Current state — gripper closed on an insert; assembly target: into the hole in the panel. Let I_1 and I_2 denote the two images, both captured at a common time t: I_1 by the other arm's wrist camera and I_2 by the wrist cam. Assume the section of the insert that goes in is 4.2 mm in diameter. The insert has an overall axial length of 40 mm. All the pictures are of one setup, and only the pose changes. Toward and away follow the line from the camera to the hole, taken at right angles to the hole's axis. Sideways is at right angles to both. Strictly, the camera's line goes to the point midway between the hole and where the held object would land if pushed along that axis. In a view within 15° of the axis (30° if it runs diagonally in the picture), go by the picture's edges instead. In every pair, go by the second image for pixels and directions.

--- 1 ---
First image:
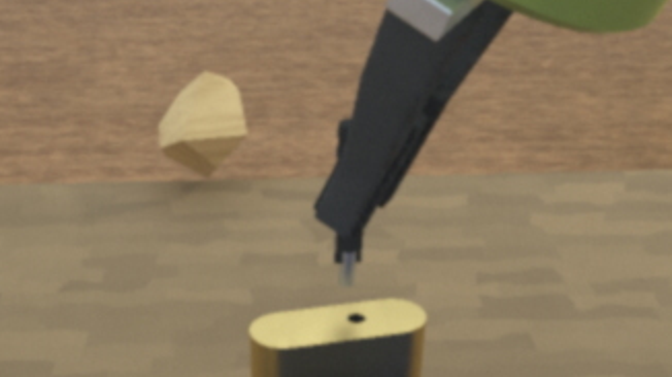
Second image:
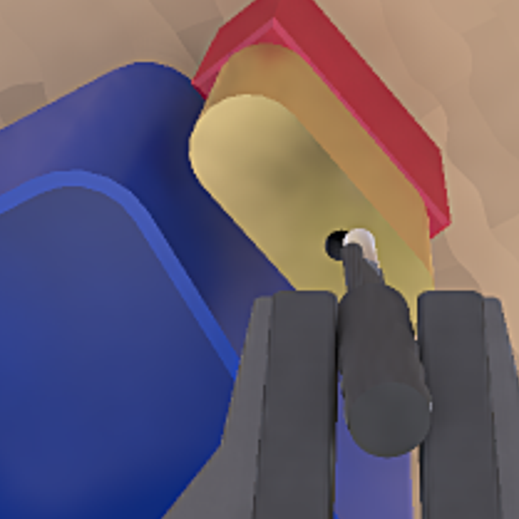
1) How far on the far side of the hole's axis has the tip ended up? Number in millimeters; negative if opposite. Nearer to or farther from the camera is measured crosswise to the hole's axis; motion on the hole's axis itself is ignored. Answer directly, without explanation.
-4
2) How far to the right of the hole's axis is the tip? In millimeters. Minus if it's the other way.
2
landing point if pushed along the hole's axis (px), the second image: [359, 218]
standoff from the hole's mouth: 7 mm

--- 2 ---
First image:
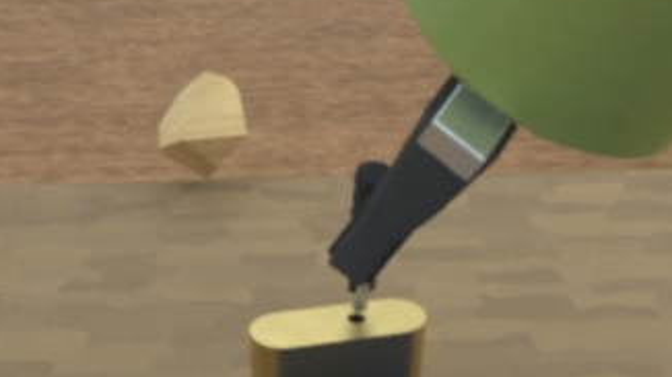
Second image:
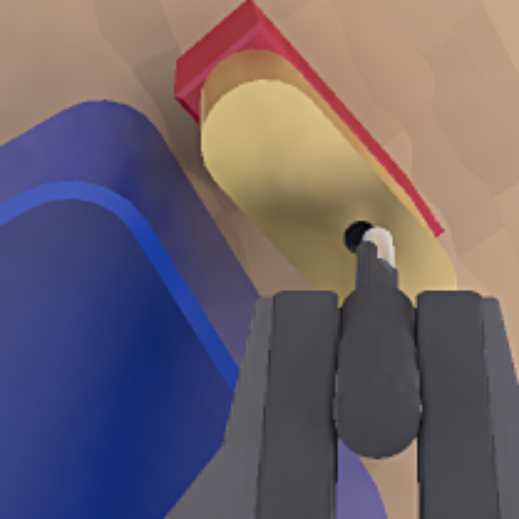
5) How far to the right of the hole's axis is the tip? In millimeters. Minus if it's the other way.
2
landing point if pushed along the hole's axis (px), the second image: [374, 235]
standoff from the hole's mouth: 2 mm

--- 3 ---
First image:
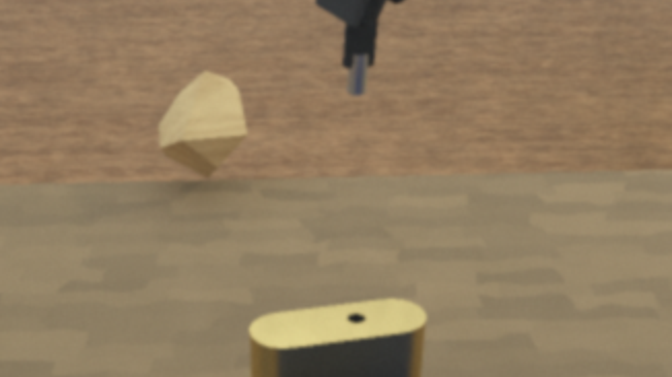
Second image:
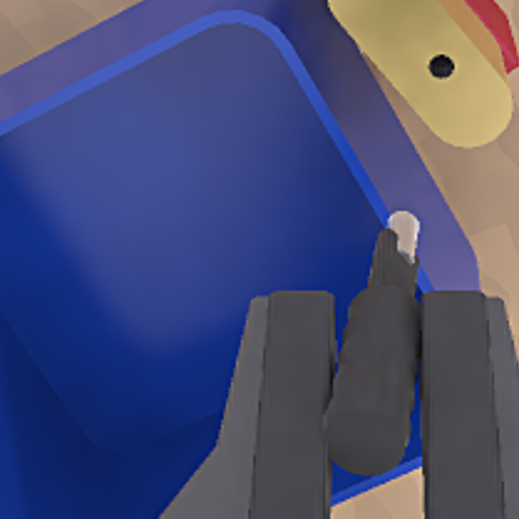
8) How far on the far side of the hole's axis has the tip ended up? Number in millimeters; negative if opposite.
0
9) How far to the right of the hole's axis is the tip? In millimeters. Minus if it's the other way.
-7
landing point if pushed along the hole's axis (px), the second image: [404, 68]
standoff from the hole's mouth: 60 mm

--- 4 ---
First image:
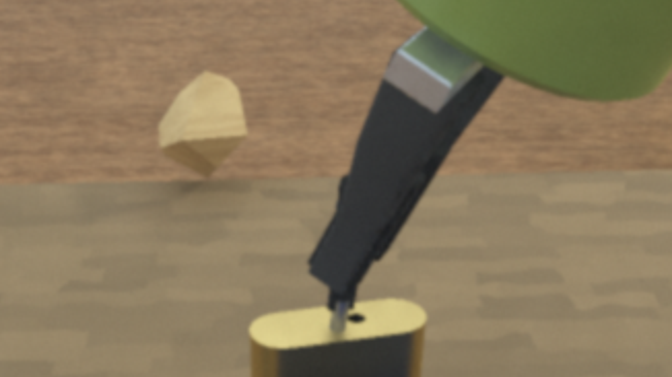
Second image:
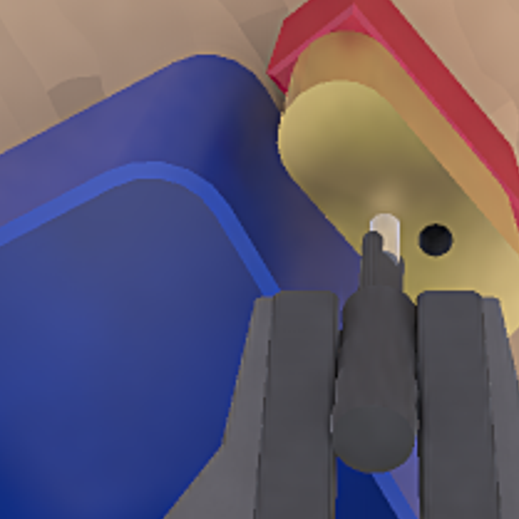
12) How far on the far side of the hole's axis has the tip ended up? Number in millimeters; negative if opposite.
-3
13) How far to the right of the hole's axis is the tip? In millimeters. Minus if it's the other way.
-7
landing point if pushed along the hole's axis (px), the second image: [384, 225]
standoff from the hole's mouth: 0 mm
